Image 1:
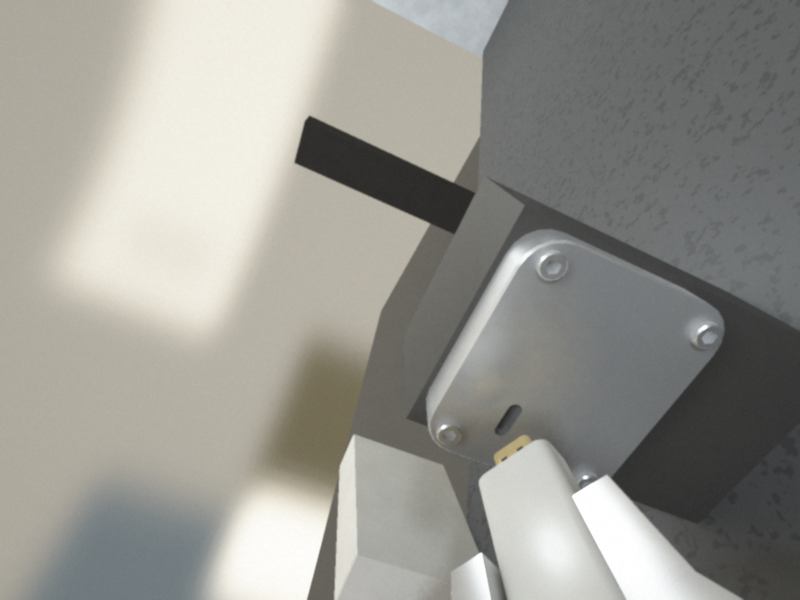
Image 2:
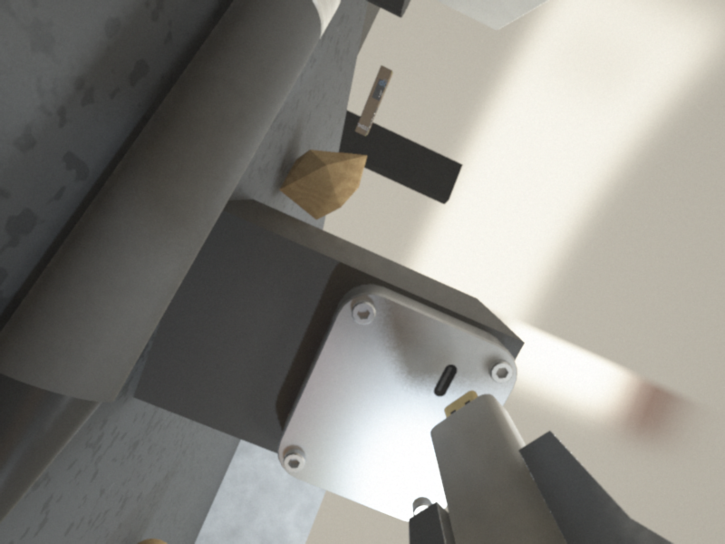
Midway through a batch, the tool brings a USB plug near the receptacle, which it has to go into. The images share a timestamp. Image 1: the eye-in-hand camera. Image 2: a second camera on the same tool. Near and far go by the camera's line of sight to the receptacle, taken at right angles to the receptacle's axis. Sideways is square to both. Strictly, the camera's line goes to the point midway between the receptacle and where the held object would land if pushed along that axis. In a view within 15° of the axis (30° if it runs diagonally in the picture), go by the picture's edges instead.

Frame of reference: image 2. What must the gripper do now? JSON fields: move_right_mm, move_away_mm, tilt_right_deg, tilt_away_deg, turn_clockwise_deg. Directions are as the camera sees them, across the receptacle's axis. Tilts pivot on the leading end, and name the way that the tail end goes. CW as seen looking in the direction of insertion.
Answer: {"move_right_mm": -1.1, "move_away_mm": -1.0, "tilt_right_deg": 2, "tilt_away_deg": -5, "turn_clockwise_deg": -26}
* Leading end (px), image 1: (511, 447)
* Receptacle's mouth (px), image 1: (508, 420)
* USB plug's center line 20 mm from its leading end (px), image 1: (543, 528)
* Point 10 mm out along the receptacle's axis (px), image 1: (519, 453)
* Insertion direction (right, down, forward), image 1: [0.00, -0.39, 0.92]
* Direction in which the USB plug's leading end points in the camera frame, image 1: [0.00, -0.30, 0.95]
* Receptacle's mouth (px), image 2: (445, 380)
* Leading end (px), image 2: (460, 402)
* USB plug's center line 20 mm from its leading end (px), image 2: (488, 474)
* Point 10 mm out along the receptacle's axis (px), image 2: (454, 402)
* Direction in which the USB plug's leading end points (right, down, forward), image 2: [0.00, -0.30, 0.95]
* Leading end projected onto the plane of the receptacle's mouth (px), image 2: (451, 382)
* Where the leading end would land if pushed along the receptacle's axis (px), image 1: (501, 418)
